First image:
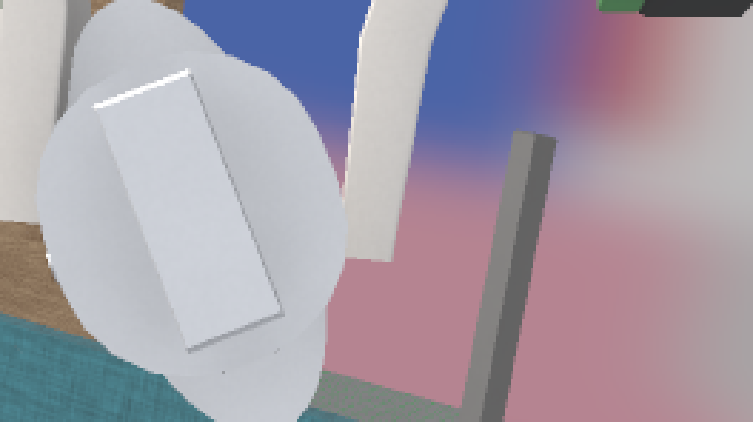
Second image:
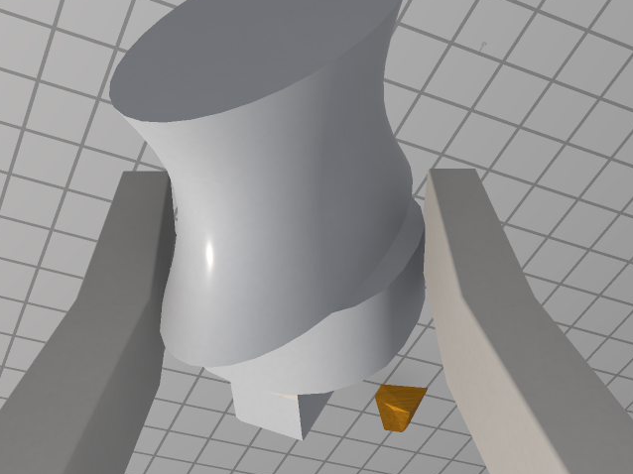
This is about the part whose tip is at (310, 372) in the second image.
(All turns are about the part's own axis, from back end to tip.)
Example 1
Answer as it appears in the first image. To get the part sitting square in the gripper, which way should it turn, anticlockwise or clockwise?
Clockwise
